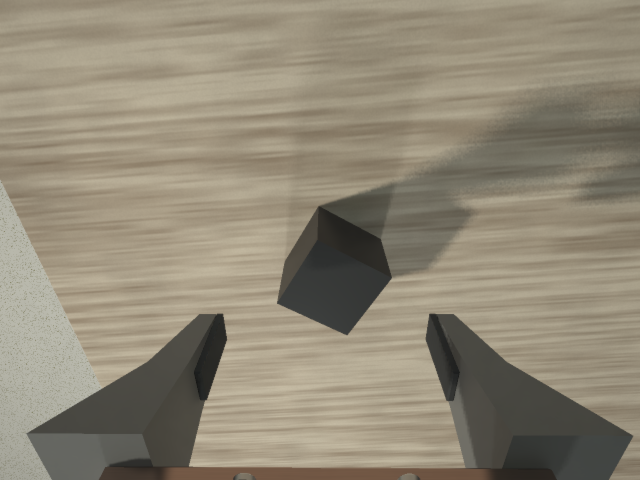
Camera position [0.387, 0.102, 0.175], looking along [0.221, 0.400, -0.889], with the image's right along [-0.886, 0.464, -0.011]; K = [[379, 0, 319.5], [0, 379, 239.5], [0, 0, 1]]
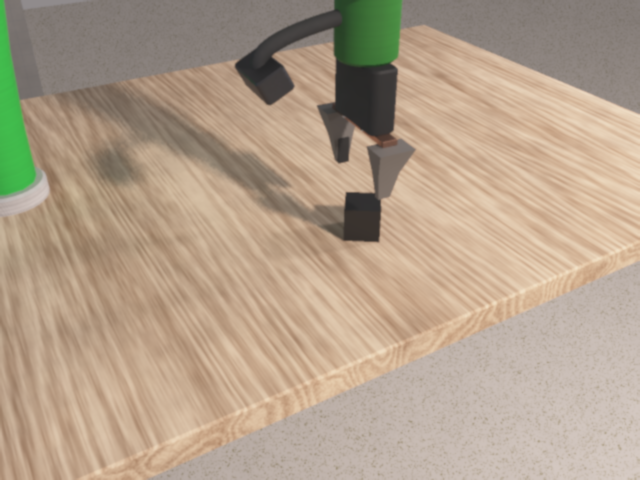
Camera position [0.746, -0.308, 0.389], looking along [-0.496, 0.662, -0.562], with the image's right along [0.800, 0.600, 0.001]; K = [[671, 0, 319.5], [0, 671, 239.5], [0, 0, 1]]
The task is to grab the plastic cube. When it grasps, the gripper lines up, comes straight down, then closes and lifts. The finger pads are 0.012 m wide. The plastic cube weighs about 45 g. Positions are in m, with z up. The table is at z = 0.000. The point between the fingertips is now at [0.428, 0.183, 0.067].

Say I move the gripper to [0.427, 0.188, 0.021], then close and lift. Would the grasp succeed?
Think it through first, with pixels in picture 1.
Open fingertips: [257, 269] and [411, 268]
Their height above the table: 0.021 m
Way in: clear.
The fingers overlap it by 0.016 m from their tips.
Width at the pads: 0.049 m
Once gripped, the pads press on it about 10° from head-on.
Weight: about 45 g
Center of mass: [332, 268], 0.002 m horizontally from the middle of where it's gripped
The pads can hold that.
Answer: Yes.
